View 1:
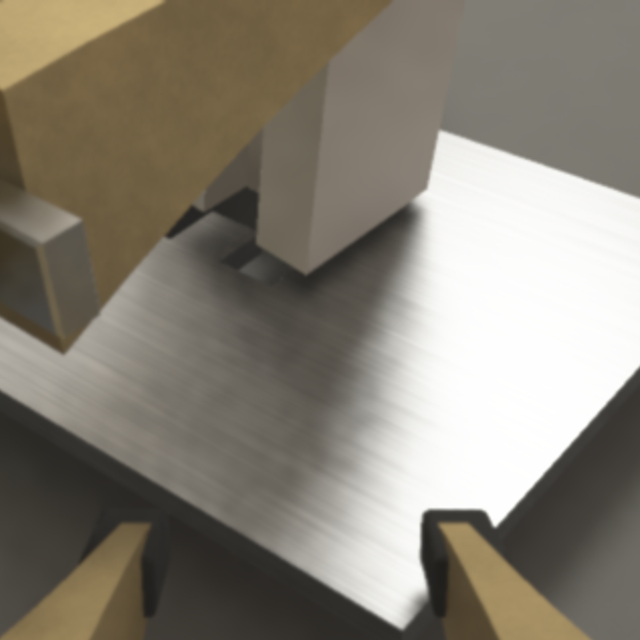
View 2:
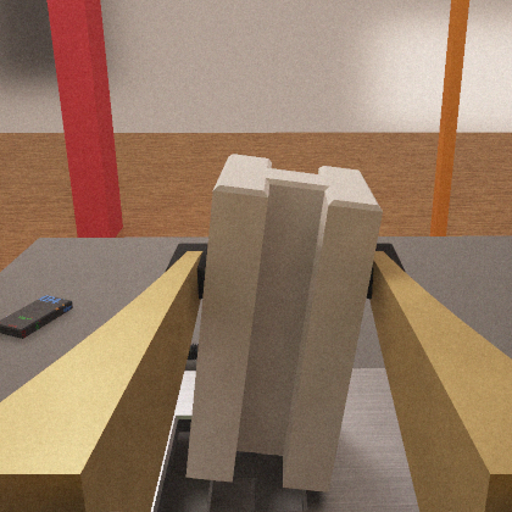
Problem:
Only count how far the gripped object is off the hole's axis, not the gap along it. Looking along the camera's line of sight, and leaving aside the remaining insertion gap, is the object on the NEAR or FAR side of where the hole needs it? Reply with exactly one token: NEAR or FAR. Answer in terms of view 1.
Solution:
NEAR
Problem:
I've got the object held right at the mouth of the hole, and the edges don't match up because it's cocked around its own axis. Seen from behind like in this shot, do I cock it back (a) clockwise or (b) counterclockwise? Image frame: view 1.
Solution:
b
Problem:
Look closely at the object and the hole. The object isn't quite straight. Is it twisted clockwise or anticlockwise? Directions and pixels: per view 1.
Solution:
clockwise
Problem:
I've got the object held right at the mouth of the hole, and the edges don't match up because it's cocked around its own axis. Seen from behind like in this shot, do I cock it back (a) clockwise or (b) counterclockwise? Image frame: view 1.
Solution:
b
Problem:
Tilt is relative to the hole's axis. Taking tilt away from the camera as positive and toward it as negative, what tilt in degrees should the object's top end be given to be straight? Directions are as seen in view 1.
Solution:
+4.3°
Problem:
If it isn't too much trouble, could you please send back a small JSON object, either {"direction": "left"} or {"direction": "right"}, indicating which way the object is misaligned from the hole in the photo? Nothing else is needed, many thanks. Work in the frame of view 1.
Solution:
{"direction": "right"}
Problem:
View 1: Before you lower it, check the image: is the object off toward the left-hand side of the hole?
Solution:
No
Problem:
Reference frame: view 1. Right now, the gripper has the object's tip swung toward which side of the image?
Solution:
Left
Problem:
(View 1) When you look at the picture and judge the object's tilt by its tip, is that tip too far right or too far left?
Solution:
The tip is too far left.
